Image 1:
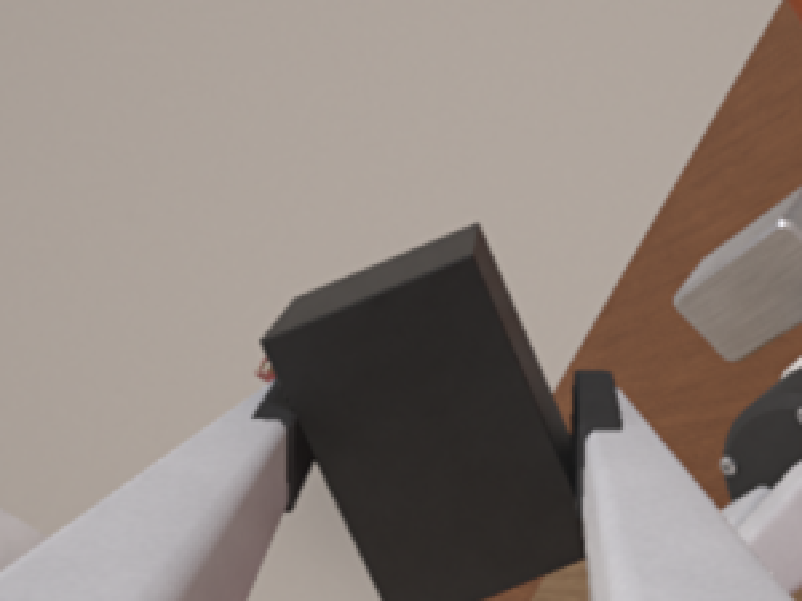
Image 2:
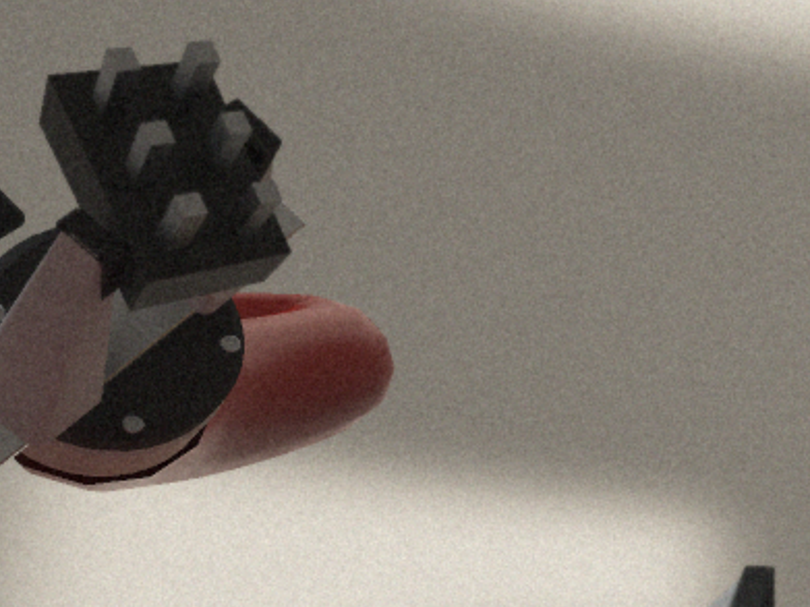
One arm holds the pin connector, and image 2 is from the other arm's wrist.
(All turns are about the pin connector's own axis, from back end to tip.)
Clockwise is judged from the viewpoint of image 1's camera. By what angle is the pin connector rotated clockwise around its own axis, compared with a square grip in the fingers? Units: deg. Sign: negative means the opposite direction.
-25
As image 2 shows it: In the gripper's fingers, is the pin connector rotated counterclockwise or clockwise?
clockwise
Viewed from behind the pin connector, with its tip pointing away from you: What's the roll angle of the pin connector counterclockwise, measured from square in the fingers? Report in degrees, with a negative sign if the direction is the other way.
+25
